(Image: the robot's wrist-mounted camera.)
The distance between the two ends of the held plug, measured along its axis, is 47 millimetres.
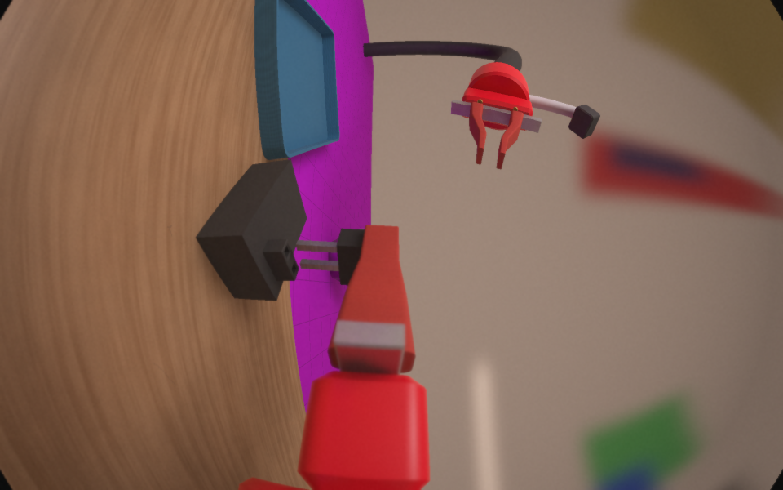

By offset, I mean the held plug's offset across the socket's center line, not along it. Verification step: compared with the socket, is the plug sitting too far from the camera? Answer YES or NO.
YES
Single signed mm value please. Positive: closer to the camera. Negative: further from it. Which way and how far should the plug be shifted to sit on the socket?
2.8
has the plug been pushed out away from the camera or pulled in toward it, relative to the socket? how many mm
pushed out away from the camera, 2.8 mm
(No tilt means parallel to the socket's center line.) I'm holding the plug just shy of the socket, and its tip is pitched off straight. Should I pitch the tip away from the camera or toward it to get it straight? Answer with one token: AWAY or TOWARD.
AWAY
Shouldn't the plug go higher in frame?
No
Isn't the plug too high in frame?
Yes
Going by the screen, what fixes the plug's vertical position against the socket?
Bring it lower
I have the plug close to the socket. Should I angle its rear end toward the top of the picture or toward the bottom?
Top
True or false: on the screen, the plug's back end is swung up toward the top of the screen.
False
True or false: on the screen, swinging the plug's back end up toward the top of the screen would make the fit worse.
False
